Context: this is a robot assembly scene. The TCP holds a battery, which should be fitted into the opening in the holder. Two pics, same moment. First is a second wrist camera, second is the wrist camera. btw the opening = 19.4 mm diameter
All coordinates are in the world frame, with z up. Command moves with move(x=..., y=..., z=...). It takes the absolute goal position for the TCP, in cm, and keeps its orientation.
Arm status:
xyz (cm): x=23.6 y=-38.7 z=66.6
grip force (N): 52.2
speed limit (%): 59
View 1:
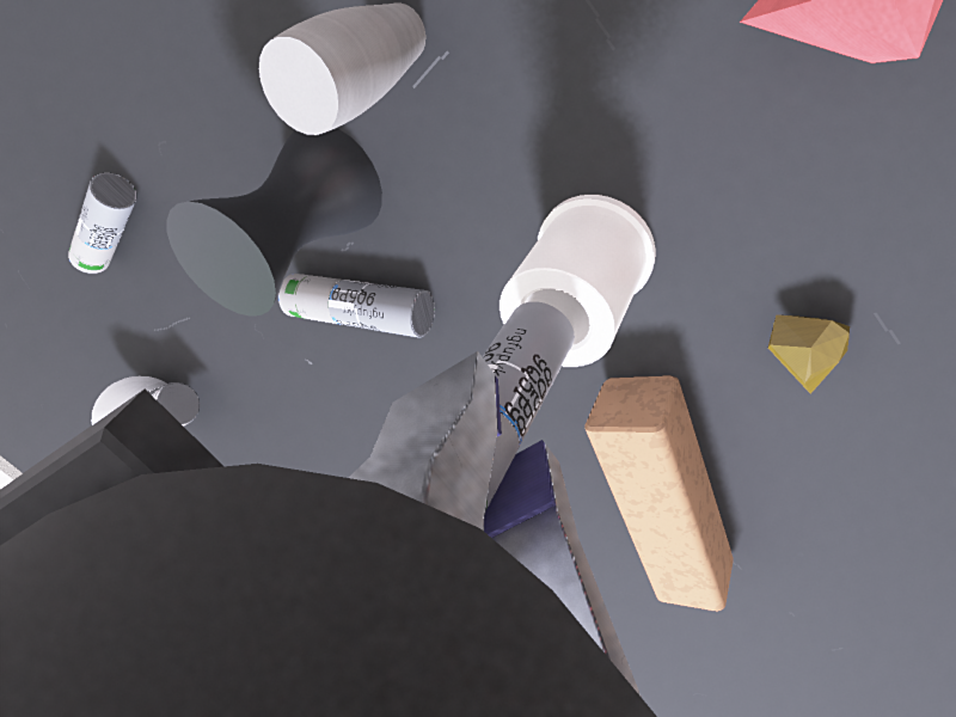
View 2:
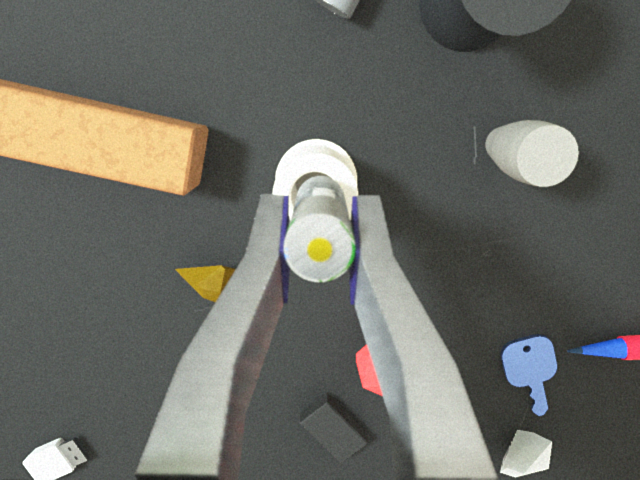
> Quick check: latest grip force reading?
52.2 N

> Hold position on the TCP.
move(x=23.6, y=-38.7, z=66.6)

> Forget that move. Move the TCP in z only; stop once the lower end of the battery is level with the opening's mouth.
move(x=23.6, y=-38.7, z=65.9)
